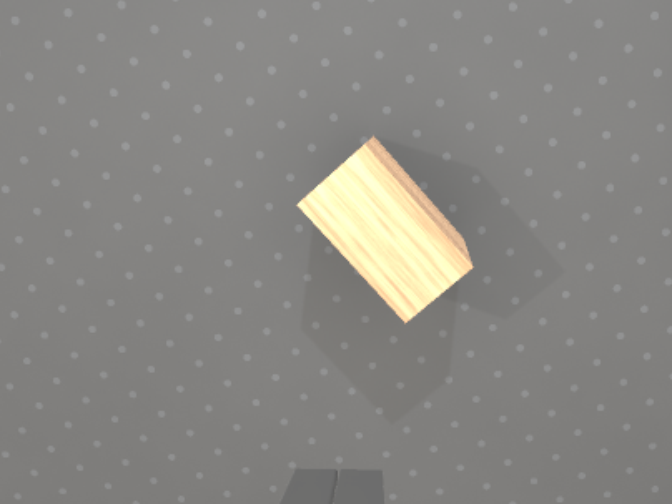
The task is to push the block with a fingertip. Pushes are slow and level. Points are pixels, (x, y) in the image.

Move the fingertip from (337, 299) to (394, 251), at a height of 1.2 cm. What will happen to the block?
It slides, and turns counterclockwise by about 40° (seen from above).
